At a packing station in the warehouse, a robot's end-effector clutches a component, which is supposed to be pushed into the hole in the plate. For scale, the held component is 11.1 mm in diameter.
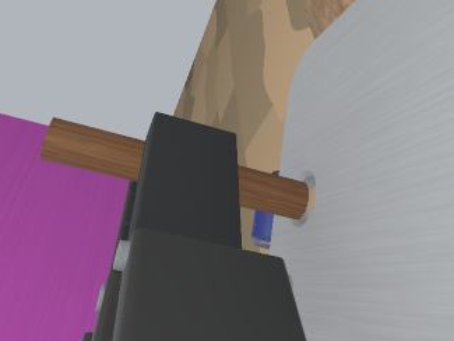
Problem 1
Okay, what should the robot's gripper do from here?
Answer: It's lined up and straight, so slide it straight in.
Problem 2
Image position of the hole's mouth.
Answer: [302, 198]
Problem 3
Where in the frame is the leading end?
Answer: [299, 200]
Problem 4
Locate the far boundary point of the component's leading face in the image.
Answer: [292, 198]
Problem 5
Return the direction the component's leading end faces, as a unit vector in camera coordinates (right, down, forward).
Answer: [0.93, 0.27, 0.23]
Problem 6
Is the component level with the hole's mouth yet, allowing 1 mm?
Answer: yes
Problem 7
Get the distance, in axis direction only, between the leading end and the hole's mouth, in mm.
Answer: 0 mm
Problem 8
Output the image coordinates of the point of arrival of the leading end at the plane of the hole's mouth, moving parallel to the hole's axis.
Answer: [300, 200]
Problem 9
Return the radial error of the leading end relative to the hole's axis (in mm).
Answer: 1 mm
